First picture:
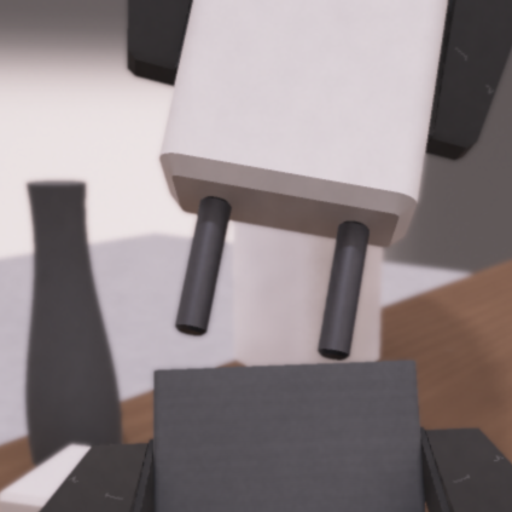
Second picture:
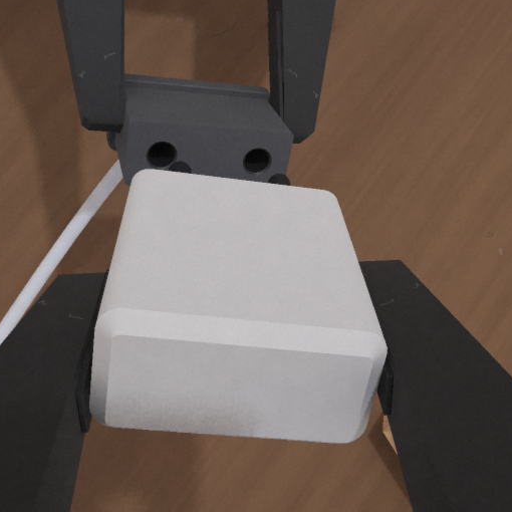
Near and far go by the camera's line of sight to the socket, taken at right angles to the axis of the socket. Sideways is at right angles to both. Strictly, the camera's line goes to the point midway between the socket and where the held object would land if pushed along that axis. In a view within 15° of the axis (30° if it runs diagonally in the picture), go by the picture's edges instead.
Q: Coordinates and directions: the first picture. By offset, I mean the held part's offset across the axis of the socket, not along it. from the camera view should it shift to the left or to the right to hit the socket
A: to the right

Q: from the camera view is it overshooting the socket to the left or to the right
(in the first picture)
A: to the left

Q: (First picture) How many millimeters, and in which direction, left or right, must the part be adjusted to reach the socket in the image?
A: 3.1 mm, right

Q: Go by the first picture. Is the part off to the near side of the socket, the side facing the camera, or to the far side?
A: far

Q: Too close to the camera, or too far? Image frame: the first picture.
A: Too far.

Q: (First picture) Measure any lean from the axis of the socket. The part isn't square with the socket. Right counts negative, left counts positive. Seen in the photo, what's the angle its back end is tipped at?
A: -12°
